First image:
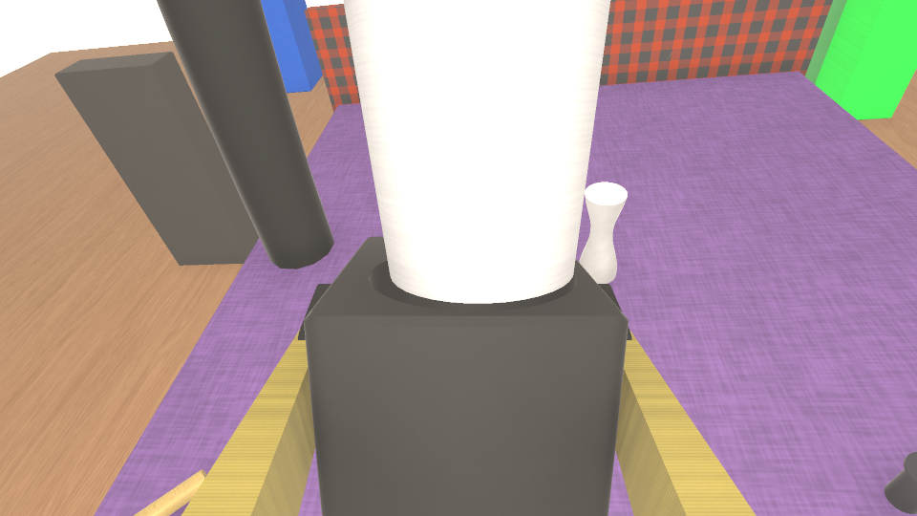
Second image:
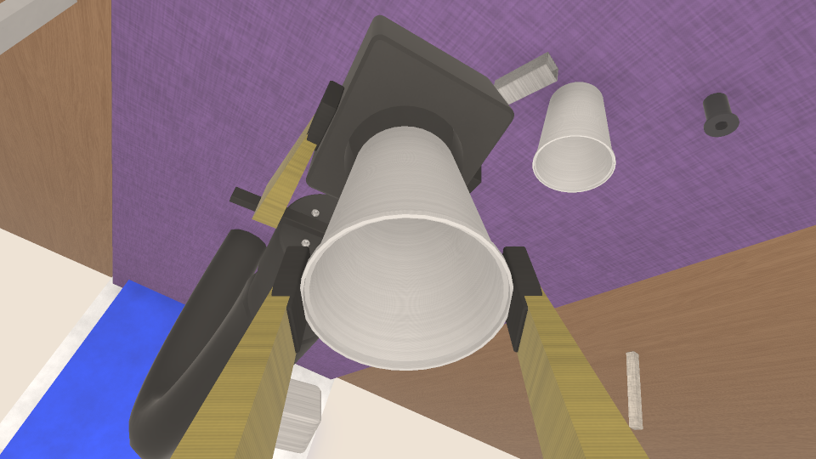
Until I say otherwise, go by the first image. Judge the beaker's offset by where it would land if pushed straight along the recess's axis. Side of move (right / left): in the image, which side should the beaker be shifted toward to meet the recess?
Left
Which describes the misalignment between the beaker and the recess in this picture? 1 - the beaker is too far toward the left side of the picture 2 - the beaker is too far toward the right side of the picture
2
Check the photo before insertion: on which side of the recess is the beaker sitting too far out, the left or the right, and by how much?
The right, 2.4 mm
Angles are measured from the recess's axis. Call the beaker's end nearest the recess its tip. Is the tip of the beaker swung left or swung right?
It's swung right.
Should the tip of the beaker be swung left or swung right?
It should be swung left.
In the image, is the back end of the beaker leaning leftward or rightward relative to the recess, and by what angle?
Leftward, 2°
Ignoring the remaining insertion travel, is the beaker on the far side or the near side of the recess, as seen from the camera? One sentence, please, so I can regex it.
It is on the near side.
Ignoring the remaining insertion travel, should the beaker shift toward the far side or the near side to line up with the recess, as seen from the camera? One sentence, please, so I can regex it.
It should shift toward the far side.
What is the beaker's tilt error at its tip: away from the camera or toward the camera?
The tip is off by 2° away from the camera.
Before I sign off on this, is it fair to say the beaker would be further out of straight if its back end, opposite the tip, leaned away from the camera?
No
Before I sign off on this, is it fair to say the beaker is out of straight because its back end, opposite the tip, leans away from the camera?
No
